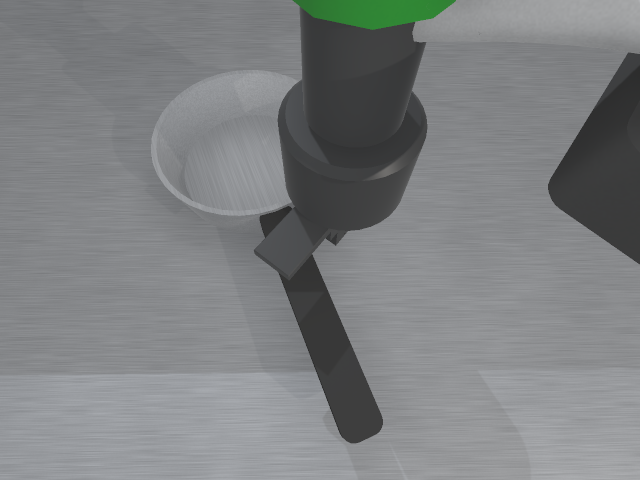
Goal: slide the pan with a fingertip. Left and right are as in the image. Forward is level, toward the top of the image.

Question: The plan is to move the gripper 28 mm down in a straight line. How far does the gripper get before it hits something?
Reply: About 12 mm
